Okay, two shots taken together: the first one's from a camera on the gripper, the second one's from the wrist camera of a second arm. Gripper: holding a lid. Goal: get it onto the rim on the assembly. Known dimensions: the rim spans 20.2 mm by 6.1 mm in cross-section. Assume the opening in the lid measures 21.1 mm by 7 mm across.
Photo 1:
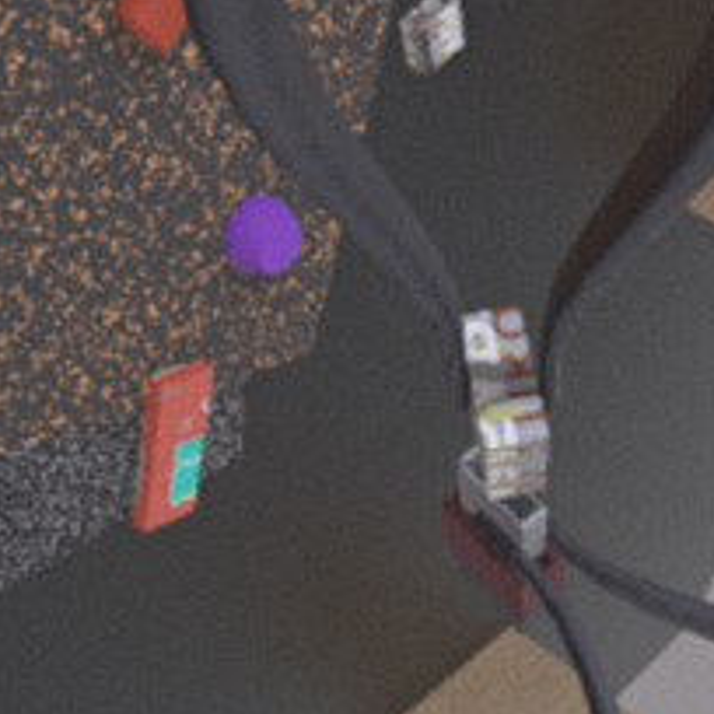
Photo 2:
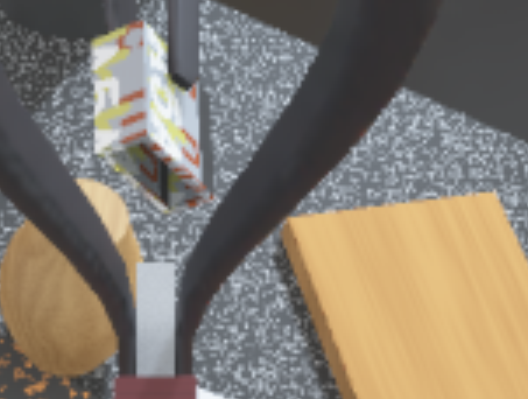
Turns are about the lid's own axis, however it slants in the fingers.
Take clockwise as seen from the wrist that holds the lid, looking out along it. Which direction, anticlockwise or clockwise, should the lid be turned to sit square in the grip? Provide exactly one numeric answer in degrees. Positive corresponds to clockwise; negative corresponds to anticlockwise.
11

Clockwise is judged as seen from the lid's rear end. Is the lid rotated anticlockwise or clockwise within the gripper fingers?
anticlockwise

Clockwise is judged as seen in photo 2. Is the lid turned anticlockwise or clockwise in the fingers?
clockwise

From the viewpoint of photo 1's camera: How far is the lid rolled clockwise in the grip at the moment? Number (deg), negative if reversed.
-11
